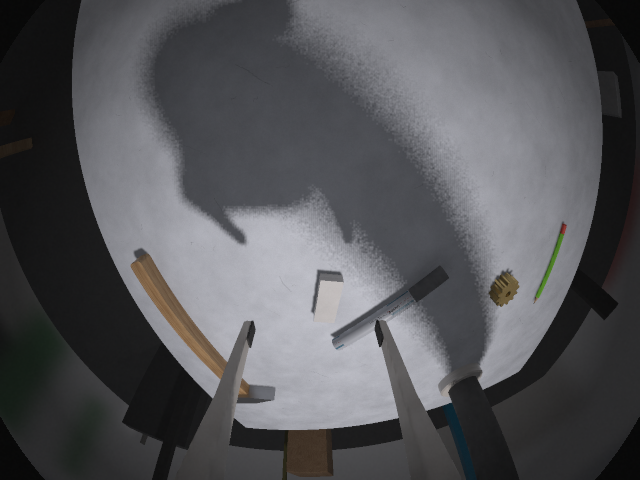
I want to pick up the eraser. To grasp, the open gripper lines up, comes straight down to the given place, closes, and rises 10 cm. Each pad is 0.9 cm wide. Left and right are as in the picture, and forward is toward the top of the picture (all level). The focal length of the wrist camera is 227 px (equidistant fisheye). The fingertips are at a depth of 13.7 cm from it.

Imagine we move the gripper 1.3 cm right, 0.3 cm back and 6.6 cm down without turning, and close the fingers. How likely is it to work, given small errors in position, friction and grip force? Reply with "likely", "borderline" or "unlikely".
borderline

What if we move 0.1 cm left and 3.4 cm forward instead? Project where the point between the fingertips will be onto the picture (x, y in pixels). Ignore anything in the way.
[312, 283]

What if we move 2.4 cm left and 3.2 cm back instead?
[282, 354]

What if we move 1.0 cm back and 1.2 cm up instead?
[315, 350]

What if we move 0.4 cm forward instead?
[314, 322]

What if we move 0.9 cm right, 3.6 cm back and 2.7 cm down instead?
[326, 332]

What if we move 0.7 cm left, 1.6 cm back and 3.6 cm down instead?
[306, 307]

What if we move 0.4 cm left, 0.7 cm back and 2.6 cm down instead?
[309, 307]

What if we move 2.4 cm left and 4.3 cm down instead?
[283, 286]
